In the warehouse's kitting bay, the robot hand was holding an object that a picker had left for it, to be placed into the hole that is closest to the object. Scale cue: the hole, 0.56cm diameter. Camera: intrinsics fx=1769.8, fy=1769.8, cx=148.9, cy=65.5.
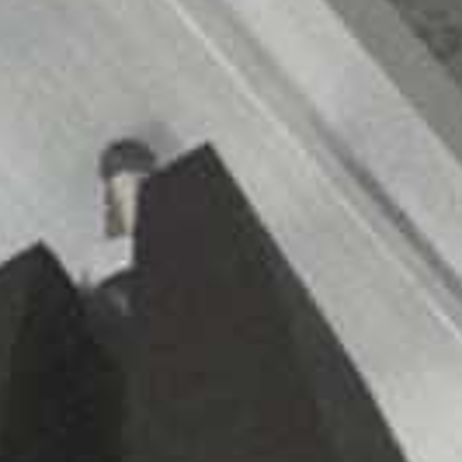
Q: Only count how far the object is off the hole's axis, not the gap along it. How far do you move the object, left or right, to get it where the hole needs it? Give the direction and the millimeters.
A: 0.9 mm left

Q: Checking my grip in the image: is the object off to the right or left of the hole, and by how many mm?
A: Right, 0.9 mm

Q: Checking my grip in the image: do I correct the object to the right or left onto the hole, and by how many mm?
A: Left, 0.9 mm

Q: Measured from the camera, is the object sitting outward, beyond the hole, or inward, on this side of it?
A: Outward

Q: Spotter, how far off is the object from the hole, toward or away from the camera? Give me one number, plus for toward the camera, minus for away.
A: -0.7 mm

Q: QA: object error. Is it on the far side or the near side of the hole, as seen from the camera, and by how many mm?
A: Far side, 0.7 mm

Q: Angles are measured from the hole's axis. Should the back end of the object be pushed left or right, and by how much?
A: Left, 6°

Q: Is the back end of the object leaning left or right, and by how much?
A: Right, 6°
